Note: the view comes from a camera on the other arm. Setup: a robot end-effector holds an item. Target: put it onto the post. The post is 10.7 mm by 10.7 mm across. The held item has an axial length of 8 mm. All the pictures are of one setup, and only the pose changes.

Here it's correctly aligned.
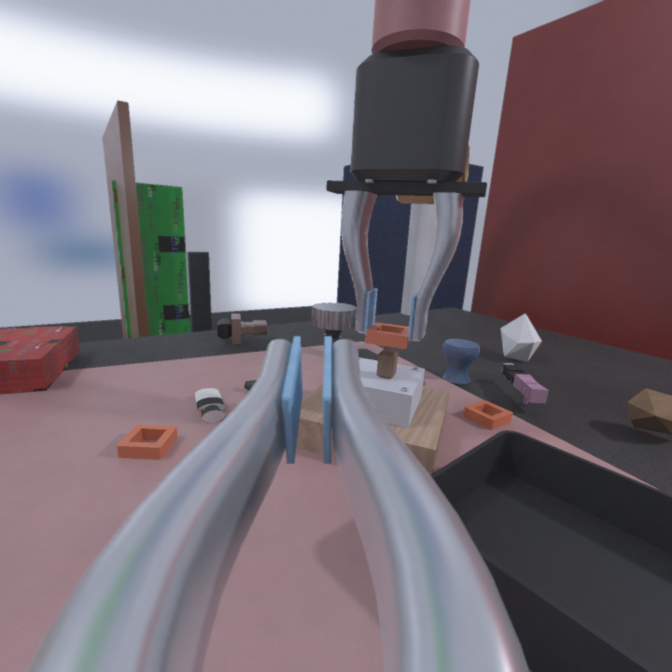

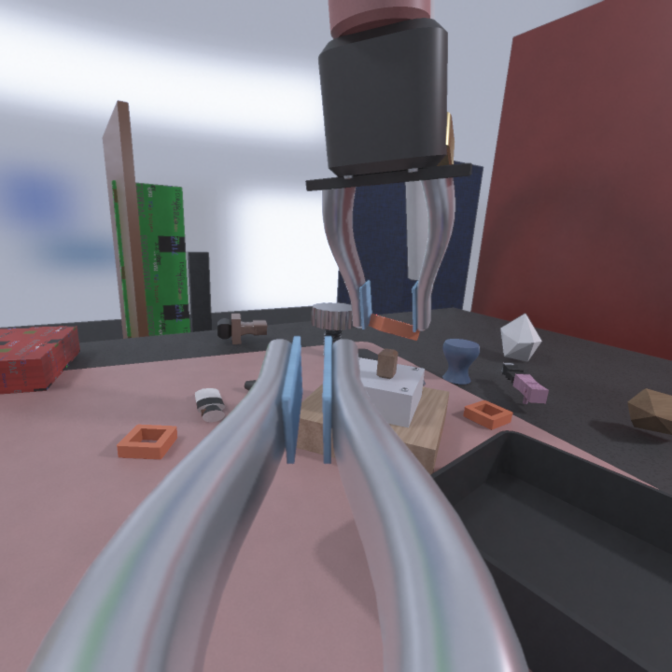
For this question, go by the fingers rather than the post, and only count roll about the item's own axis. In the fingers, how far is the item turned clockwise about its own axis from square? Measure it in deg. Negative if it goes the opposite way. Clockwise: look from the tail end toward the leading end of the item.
-34
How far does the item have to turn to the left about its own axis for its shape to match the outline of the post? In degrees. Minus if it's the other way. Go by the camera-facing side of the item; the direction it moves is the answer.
32
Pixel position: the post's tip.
(388, 350)

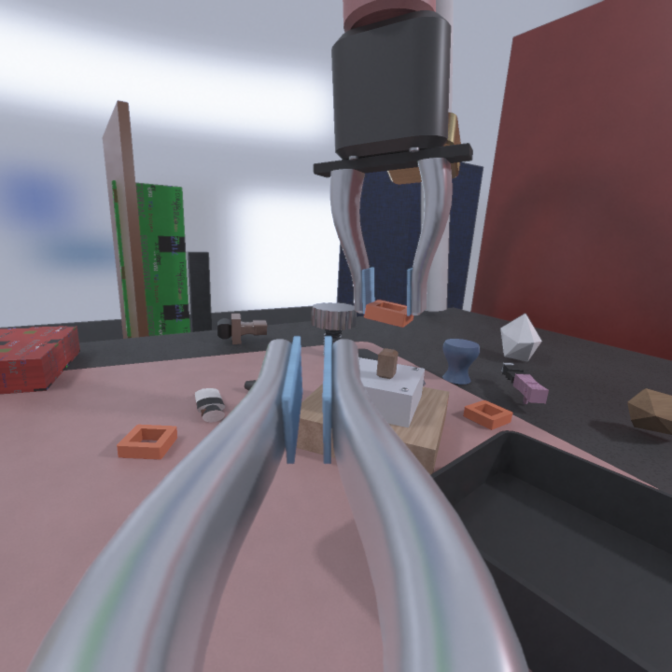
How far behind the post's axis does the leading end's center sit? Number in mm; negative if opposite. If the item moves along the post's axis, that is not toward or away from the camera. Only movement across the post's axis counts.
1
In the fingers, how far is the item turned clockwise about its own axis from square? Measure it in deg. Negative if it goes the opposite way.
0
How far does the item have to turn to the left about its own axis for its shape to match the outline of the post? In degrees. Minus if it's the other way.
-3
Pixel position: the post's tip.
(388, 350)

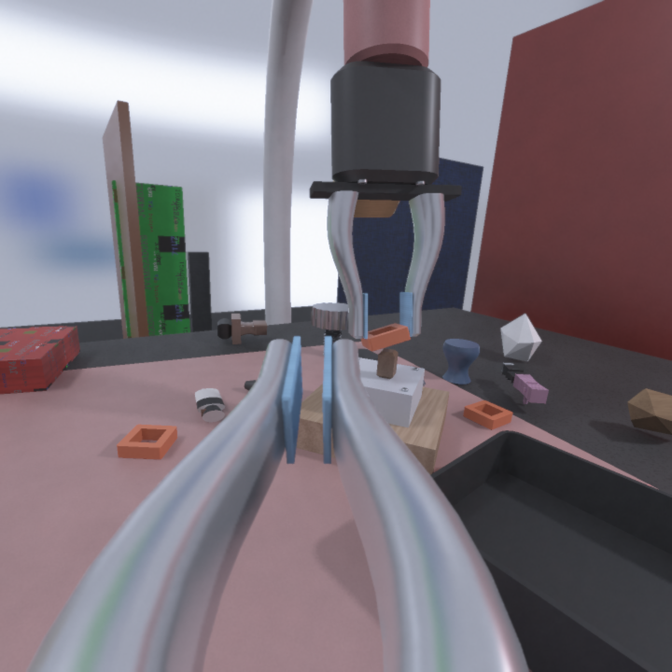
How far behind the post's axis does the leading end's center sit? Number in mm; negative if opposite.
-3
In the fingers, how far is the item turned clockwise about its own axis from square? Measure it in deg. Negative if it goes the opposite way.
1
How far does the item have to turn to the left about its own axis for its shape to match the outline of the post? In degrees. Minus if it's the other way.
31
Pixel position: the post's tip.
(388, 350)

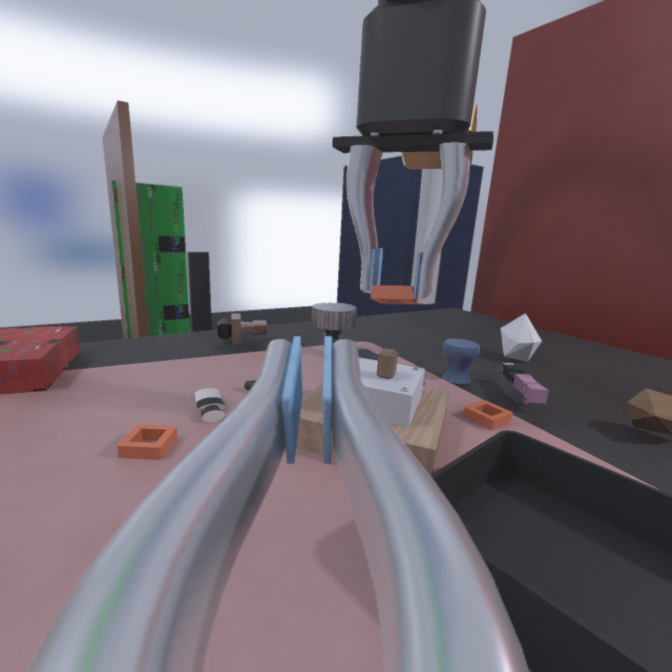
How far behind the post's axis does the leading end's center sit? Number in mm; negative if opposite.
6
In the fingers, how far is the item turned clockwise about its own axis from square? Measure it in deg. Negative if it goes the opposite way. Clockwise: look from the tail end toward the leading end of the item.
1
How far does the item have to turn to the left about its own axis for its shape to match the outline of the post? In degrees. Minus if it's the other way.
-2
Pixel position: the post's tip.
(388, 350)

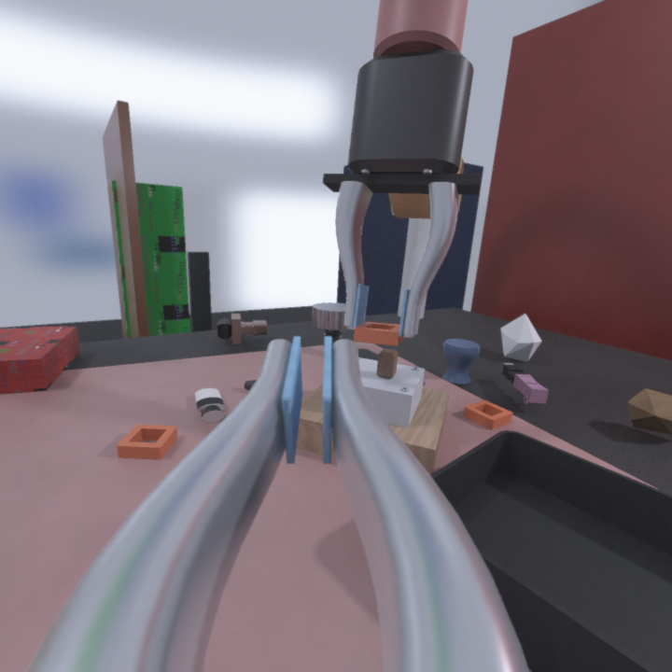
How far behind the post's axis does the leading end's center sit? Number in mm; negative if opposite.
-13
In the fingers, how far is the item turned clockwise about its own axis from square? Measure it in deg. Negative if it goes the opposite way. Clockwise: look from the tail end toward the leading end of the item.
0
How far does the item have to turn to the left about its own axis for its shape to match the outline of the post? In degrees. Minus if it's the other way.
0
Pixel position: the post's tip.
(388, 350)

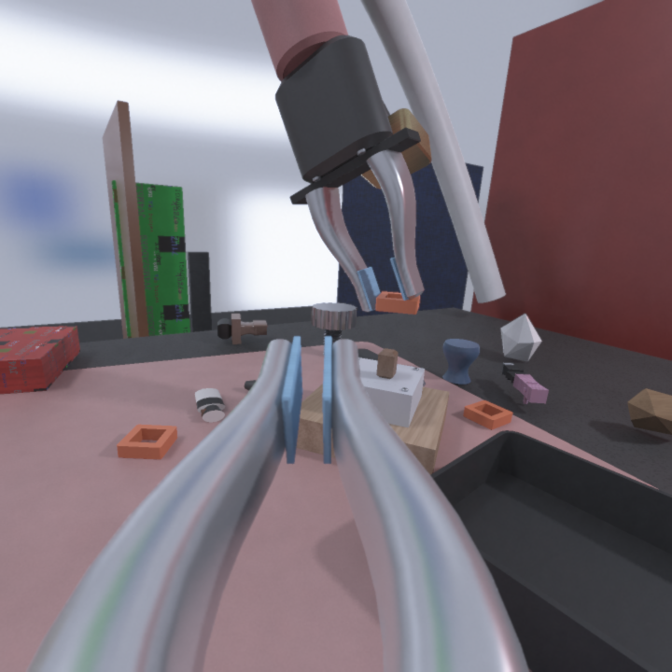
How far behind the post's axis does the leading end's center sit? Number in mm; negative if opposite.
10
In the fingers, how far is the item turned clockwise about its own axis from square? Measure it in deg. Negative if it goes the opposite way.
-18
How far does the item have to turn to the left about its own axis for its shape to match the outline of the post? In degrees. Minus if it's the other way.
5
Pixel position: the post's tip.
(388, 350)

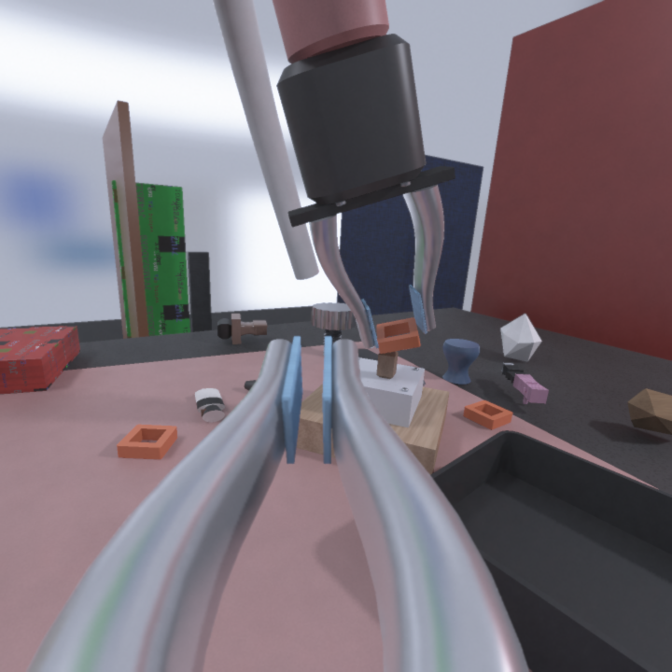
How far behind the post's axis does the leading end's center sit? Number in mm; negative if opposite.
3
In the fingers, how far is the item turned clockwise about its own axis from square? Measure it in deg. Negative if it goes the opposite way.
13
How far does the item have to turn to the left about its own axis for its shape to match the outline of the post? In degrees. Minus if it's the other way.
15
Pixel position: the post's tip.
(388, 350)
